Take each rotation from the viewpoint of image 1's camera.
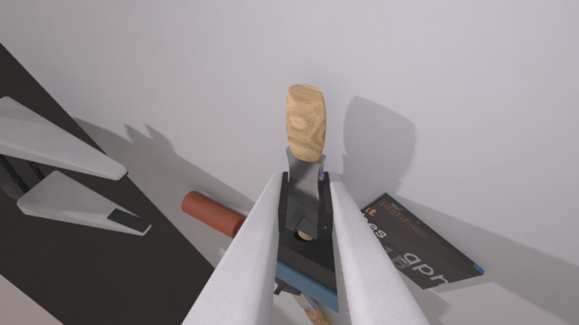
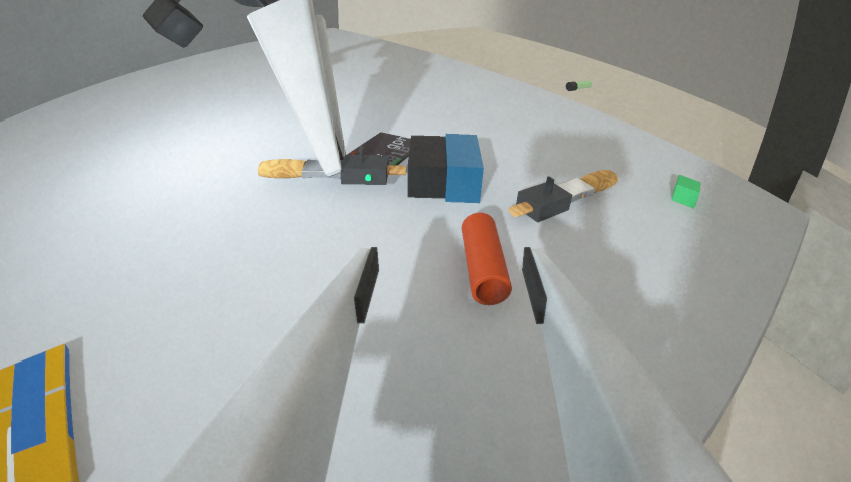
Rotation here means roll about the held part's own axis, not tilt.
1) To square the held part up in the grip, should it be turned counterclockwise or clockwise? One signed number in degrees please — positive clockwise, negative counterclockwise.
-30
